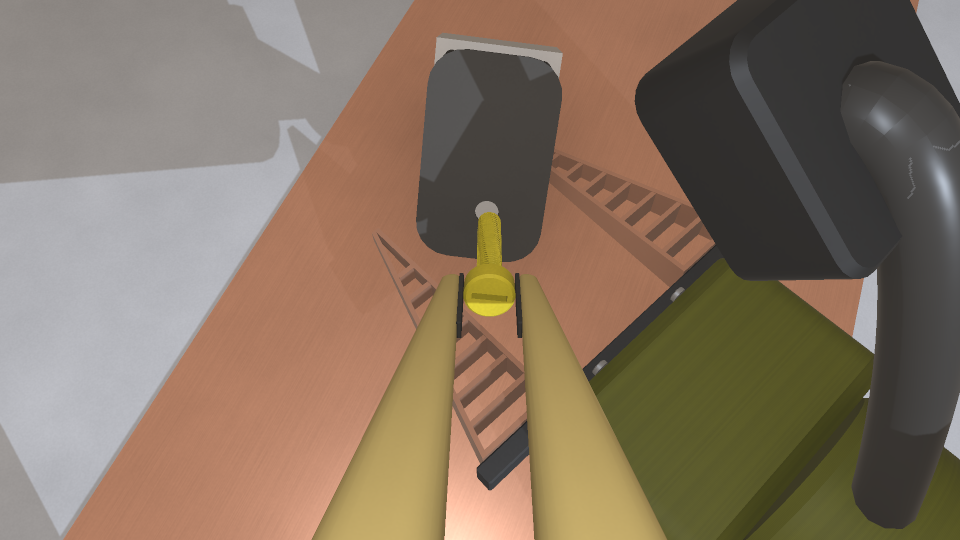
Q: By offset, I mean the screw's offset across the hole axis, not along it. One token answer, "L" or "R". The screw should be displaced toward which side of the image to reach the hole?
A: L
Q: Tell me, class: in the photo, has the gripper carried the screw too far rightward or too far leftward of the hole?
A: It has carried it too far rightward.
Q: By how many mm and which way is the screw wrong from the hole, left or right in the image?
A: 1.1 mm right
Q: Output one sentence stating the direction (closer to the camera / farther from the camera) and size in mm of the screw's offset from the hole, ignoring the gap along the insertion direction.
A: The screw is 1.6 mm farther from the camera.
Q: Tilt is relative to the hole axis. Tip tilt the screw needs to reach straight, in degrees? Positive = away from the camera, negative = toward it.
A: +11°
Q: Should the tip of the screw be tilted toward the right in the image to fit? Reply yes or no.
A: yes
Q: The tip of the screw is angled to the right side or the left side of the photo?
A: It is angled to the left side.
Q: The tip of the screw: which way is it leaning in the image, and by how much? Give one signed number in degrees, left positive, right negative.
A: 2°
